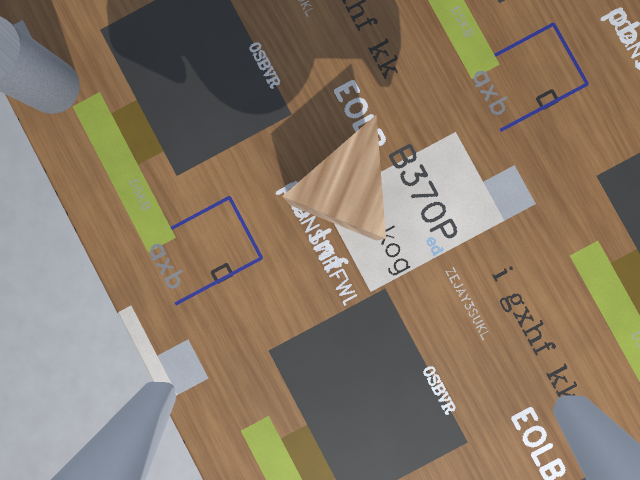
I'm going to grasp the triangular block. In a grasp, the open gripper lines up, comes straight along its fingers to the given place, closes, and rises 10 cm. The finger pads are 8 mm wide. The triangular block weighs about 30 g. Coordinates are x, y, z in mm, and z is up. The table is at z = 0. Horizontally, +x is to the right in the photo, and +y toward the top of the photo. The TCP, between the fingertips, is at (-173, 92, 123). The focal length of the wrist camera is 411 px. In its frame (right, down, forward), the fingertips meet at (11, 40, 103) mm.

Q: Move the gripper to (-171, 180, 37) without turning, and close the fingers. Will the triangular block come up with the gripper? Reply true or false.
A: false

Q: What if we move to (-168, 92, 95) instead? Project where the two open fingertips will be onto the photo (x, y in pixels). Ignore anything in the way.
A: (222, 363) and (519, 372)

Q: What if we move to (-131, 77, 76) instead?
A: (336, 388) and (599, 397)

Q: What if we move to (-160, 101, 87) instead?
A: (251, 329) and (532, 337)

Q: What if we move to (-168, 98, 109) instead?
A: (210, 354) and (545, 364)

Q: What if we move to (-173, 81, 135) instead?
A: (155, 461) and (585, 477)

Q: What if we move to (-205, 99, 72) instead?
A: (142, 327) and (394, 334)
